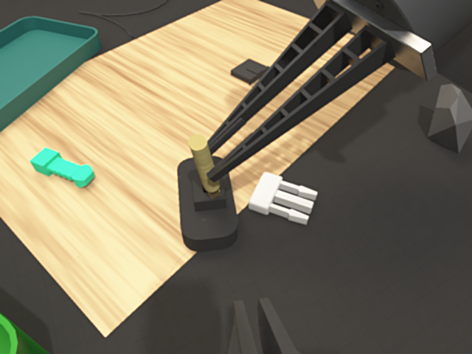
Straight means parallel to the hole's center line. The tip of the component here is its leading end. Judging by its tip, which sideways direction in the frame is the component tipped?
Right

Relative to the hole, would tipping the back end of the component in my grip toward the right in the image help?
Yes

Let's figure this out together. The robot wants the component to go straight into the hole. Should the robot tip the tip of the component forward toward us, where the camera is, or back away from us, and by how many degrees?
Forward toward us, 2 degrees.

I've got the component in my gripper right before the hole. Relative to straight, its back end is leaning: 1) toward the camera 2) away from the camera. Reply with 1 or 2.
1

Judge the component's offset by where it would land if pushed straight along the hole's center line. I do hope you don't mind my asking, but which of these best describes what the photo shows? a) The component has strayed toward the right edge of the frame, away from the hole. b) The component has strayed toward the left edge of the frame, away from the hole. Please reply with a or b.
a

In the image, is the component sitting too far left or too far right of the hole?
Right

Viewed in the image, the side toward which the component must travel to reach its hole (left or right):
Left

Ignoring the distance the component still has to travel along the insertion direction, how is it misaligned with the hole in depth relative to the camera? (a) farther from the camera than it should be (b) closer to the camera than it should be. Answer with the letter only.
b

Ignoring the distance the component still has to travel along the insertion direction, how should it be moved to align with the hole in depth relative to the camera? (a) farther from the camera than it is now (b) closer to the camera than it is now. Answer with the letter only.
a
